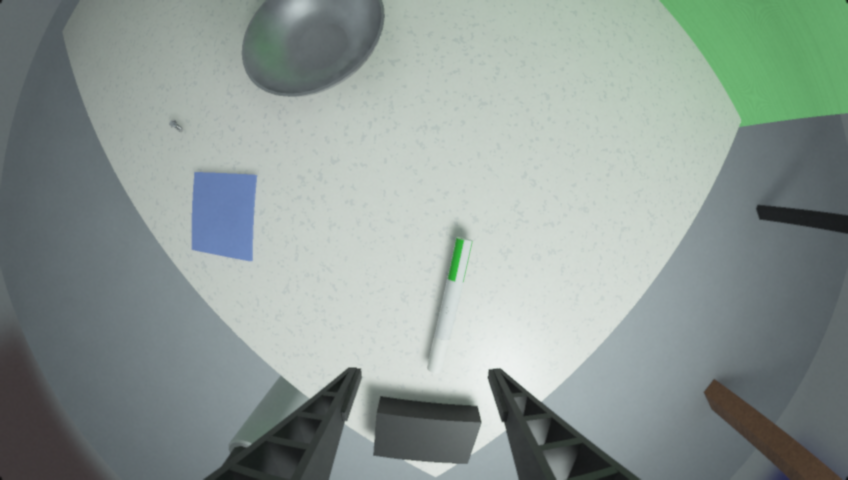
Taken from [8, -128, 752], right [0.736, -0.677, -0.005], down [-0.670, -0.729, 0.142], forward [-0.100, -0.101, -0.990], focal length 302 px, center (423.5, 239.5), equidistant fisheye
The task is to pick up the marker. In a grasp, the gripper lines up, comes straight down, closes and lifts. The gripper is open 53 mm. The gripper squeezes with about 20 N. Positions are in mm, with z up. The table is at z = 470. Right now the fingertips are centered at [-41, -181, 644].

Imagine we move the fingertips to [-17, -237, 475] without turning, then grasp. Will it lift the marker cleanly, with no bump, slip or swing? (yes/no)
no

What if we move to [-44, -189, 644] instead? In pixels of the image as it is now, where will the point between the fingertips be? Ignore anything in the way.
[432, 390]

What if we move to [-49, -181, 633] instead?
[412, 371]

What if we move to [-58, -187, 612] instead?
[409, 366]

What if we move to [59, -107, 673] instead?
[506, 31]

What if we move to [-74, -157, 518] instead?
[375, 292]

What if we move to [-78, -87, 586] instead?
[275, 246]

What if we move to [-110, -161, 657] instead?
[286, 433]

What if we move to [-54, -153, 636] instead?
[359, 341]
